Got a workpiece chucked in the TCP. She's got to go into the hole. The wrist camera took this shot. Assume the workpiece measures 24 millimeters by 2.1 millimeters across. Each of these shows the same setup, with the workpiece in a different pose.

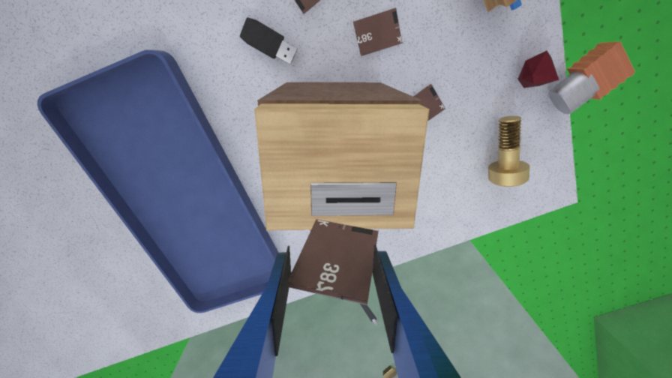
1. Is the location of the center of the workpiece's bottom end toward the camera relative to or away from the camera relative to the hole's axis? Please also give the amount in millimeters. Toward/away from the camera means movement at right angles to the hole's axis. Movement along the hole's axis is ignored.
Toward, 1 mm

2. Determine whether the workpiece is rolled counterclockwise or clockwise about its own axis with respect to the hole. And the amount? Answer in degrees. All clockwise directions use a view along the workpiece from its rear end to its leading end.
Clockwise, 4°
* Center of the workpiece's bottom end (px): (346,226)
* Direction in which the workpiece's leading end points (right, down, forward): [0.21, -0.50, 0.84]
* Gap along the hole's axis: 23 mm

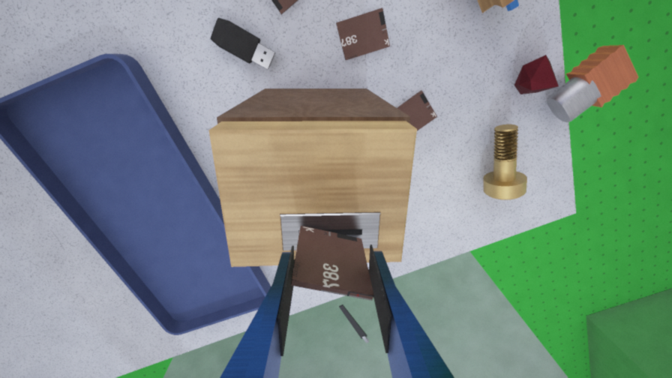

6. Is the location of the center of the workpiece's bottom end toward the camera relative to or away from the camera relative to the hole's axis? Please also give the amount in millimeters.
0 mm

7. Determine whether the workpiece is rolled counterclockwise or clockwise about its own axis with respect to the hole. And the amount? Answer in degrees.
Clockwise, 14°
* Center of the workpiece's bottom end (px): (330,234)
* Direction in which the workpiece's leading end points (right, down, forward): [-0.03, -0.36, 0.93]
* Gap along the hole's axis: 1 mm

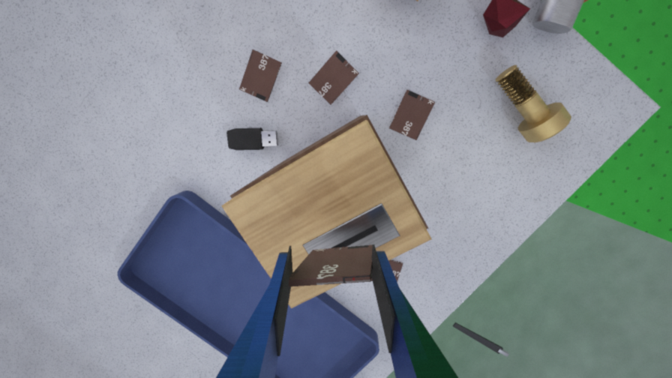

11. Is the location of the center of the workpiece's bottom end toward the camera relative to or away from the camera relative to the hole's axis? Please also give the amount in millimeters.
Toward, 1 mm

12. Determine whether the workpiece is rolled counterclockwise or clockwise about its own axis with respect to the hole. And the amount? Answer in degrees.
Clockwise, 22°
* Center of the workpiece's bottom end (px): (343,249)
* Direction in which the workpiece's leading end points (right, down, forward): [0.16, -0.07, 0.98]
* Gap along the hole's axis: 10 mm
